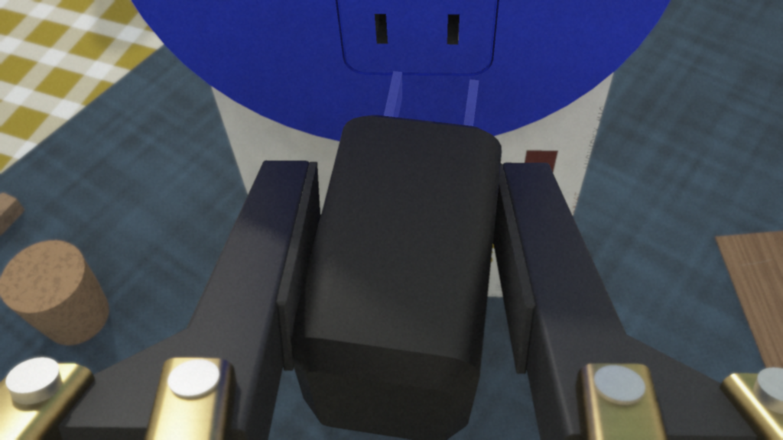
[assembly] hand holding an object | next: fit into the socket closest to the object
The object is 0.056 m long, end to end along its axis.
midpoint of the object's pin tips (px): (435, 87)
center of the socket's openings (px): (417, 29)
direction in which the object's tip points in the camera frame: [0.16, -0.82, 0.54]
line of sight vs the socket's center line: 41.0°
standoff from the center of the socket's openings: 12 mm
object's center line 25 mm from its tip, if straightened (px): (431, 208)
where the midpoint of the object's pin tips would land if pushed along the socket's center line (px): (437, 36)

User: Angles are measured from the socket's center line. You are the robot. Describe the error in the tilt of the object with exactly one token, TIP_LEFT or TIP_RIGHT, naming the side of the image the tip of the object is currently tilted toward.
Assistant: TIP_RIGHT

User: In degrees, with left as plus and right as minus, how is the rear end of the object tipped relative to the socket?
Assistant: +5.8°

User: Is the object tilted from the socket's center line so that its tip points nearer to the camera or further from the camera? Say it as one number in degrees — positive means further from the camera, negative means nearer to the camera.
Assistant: -1.0

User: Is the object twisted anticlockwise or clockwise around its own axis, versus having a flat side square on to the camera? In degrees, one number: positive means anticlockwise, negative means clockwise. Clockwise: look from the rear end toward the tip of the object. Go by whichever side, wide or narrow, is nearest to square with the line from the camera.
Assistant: 4.4

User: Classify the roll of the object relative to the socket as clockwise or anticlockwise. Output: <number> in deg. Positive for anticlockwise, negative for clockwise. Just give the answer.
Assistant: -2.0

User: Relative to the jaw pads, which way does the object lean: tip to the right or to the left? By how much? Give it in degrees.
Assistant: 8.1° right

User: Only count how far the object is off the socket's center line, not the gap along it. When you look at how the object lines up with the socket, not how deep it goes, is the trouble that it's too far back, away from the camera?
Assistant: Yes

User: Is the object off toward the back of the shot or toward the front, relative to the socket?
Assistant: Toward the back
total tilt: 5.9°
